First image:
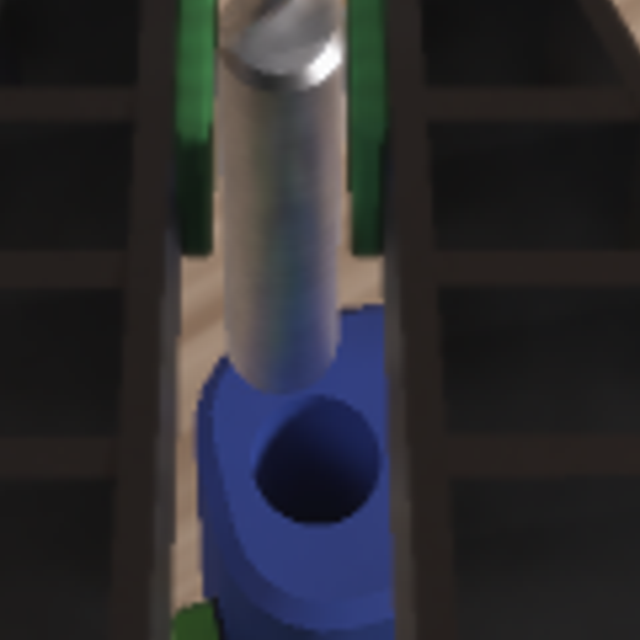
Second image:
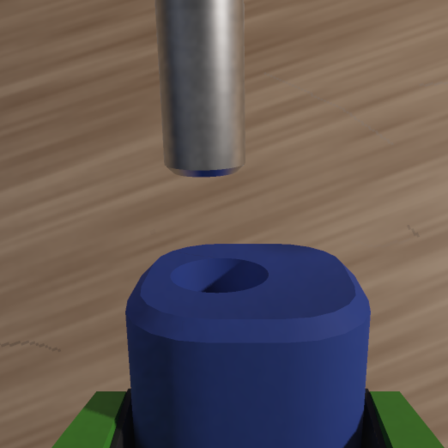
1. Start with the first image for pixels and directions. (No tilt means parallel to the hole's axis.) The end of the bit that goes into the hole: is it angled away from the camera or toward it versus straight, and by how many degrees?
Away from the camera, 2°

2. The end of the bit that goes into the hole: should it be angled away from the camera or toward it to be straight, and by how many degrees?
Toward the camera, 2°

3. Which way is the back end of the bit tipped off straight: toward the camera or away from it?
The back end is tipped toward the camera.

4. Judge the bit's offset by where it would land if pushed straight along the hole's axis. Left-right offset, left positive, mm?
3 mm

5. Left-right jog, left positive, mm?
-3 mm

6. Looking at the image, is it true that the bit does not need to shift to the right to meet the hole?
No

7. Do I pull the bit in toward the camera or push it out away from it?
Pull it in toward the camera, 4 mm.
